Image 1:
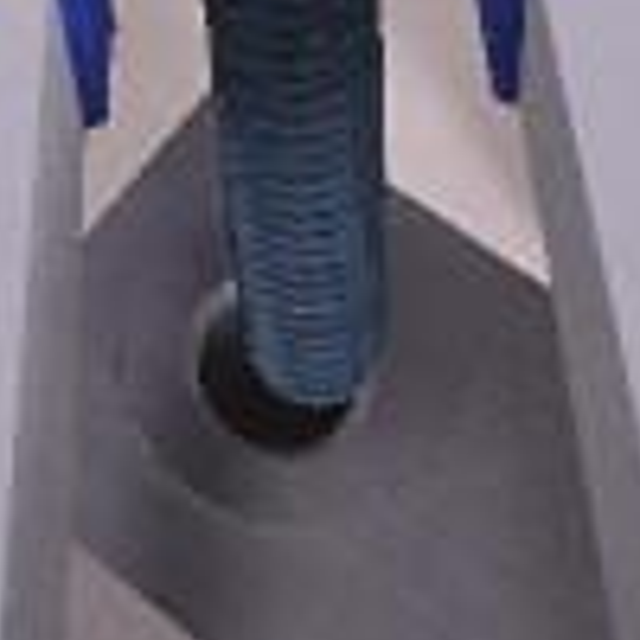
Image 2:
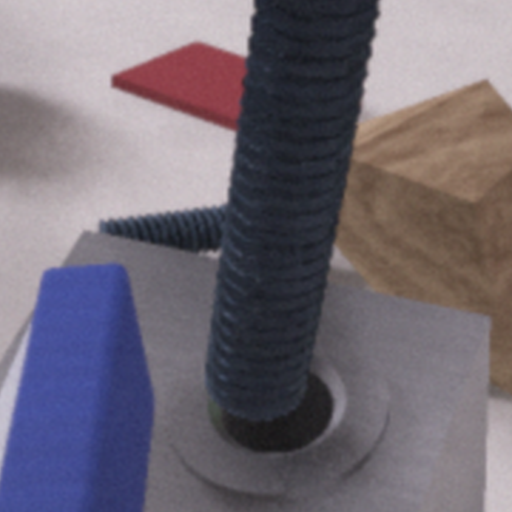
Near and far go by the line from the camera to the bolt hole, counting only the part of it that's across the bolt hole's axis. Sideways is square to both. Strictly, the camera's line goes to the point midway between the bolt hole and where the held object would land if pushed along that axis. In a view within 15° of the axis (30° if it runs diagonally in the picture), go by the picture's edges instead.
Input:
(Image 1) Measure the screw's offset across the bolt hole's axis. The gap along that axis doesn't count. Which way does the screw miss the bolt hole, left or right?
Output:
right

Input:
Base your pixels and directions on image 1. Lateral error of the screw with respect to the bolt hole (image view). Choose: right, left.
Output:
Right

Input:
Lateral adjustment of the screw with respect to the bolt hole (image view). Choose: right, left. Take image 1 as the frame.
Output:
Left

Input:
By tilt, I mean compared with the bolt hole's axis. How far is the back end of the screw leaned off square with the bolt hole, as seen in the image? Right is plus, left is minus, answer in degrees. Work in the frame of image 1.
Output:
-11°

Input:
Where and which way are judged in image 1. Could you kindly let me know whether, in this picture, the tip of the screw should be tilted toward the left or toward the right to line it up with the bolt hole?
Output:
The tip should be tilted toward the left.

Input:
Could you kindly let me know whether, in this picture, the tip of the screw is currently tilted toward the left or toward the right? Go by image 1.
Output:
The tip is tilted toward the right.

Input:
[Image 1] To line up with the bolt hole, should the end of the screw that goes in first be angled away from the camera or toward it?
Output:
toward

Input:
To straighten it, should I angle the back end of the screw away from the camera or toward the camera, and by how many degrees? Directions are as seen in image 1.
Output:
Away from the camera, 5 degrees

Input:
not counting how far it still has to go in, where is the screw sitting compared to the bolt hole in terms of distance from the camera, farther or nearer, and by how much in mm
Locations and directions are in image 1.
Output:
farther, 0.9 mm
